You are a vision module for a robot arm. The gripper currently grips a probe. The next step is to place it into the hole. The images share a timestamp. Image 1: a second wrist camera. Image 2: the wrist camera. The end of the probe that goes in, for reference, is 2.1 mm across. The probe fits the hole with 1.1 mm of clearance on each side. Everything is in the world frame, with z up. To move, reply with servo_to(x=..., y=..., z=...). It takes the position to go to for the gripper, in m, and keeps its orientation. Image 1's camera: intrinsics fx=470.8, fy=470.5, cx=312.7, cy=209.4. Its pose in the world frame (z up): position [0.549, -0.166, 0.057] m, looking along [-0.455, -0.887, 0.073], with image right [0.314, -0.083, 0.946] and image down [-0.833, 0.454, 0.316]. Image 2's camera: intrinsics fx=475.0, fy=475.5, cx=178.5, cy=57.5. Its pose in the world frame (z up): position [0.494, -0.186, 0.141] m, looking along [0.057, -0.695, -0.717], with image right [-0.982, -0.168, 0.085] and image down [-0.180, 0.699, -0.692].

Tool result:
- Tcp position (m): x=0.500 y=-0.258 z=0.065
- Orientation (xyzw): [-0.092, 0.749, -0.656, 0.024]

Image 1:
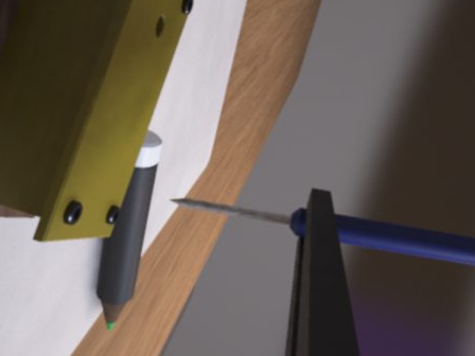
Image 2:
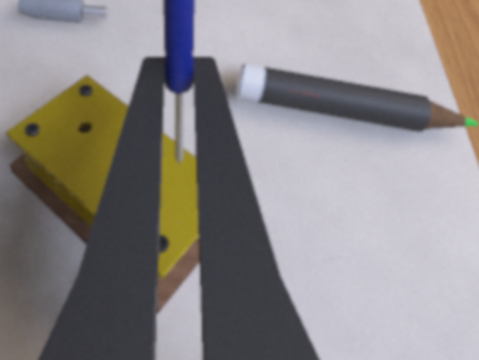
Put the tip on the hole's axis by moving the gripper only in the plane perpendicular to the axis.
servo_to(x=0.530, y=-0.272, z=0.065)
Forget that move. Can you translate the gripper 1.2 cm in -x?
servo_to(x=0.488, y=-0.258, z=0.065)
